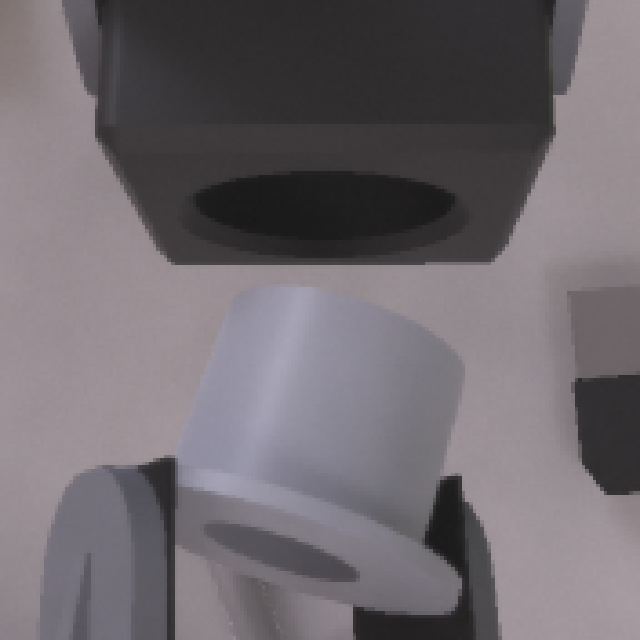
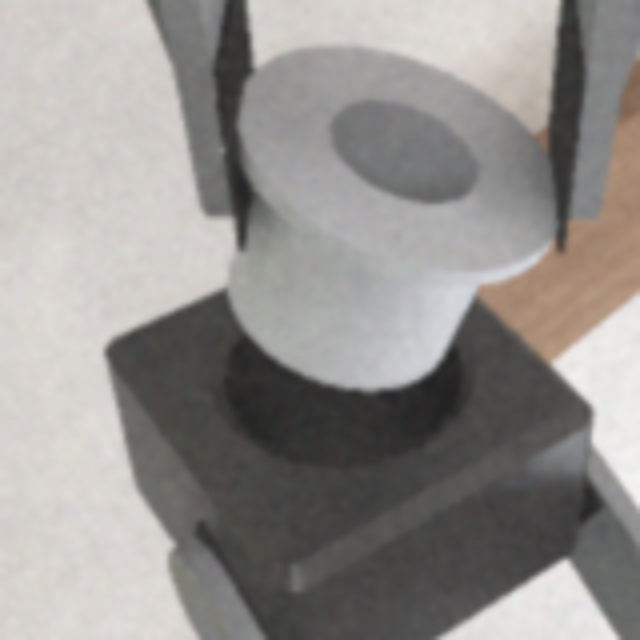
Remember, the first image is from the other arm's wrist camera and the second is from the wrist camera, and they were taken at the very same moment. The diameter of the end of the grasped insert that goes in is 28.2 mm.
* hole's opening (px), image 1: (324, 219)
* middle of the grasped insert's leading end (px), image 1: (346, 345)
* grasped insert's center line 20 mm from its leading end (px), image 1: (293, 514)
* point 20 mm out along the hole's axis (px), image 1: (324, 383)
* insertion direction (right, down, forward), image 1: [-0.01, -0.94, 0.33]
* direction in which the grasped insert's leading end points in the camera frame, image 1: [0.28, -0.83, 0.48]
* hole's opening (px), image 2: (343, 361)
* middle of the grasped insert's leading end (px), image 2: (340, 300)
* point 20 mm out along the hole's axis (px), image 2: (337, 250)
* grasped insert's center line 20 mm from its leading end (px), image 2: (393, 178)
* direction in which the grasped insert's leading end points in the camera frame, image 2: [-0.34, 0.70, 0.63]
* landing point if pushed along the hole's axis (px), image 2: (345, 390)
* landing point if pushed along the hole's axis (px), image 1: (345, 208)
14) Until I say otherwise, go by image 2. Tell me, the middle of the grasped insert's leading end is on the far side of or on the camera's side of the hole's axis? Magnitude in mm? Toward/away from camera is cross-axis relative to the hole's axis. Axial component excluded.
camera's side, 5.2 mm
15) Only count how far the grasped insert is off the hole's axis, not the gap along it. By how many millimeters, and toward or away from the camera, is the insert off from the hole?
5.2 mm toward the camera.
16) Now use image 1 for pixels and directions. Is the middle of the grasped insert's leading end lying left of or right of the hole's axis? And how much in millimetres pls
right, 2.6 mm
